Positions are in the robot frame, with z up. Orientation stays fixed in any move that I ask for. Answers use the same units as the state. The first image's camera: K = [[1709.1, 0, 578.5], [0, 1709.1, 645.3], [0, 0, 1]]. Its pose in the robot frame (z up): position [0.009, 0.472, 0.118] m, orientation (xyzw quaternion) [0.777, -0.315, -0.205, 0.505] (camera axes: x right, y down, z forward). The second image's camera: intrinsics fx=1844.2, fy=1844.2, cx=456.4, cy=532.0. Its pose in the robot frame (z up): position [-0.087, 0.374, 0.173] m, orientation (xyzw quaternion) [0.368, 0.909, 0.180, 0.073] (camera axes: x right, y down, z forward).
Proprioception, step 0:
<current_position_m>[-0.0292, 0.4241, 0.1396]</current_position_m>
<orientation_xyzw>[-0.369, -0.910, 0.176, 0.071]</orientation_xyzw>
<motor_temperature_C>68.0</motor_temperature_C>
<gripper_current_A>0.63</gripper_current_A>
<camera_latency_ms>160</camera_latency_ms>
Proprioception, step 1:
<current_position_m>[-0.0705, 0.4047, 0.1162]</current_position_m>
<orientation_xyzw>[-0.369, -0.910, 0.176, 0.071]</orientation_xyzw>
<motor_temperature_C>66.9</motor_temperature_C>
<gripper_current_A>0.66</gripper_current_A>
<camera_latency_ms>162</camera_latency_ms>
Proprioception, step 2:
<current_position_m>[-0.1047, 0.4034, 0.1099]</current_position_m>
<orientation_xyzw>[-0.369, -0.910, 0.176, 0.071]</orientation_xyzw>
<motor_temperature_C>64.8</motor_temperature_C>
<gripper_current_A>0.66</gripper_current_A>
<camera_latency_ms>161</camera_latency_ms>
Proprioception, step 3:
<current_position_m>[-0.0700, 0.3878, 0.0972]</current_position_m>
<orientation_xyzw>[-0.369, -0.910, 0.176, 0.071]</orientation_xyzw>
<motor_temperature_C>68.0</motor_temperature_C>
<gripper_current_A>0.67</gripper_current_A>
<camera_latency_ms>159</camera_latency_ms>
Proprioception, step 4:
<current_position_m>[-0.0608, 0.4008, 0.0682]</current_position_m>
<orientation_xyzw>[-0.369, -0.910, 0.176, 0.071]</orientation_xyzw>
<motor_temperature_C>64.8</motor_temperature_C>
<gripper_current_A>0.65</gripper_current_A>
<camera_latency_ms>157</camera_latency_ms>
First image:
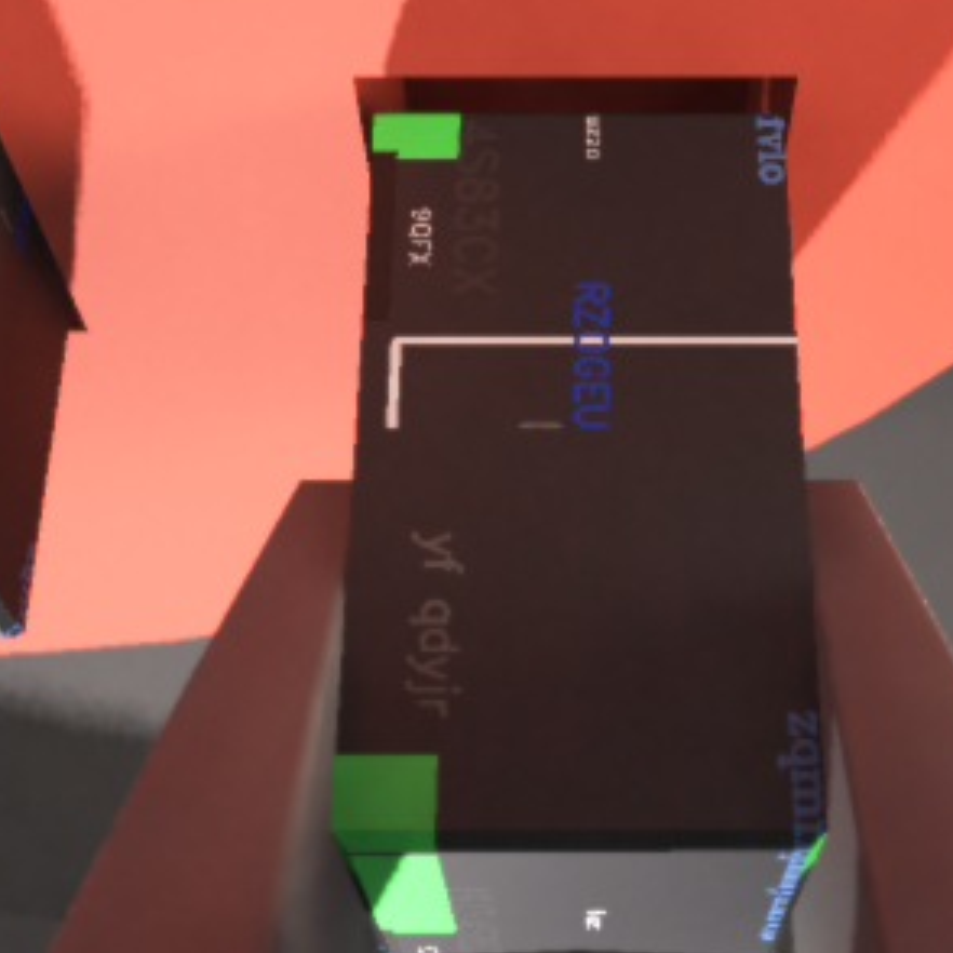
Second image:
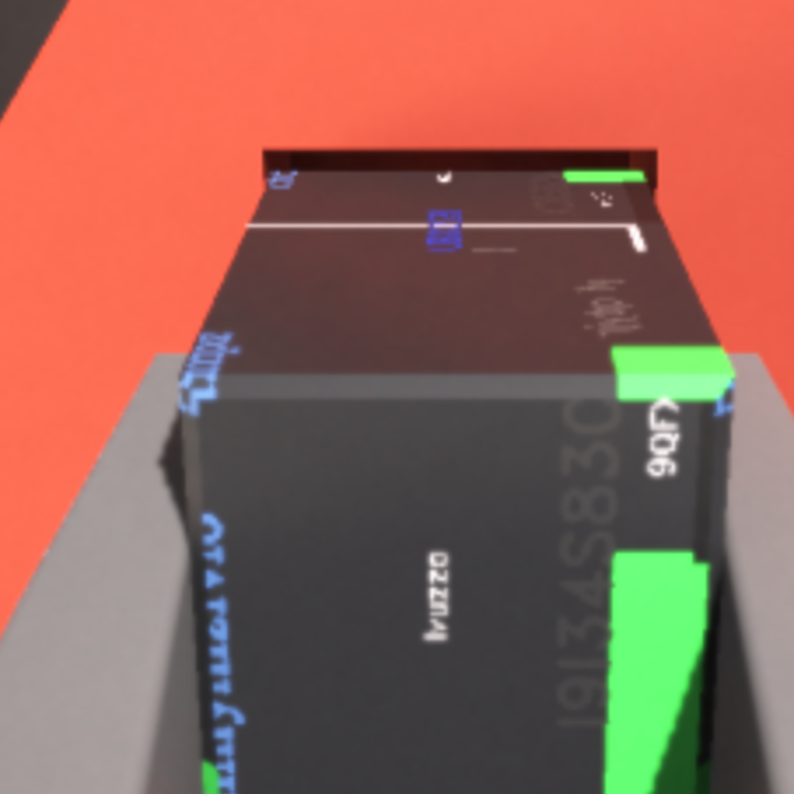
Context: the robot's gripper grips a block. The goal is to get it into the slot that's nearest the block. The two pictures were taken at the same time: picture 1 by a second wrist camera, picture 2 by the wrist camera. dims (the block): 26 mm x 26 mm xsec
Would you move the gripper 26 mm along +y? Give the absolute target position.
[-0.0608, 0.4268, 0.0682]
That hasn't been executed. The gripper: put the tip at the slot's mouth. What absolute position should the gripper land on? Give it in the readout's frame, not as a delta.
[-0.0610, 0.4009, 0.0669]
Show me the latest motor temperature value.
64.8 C
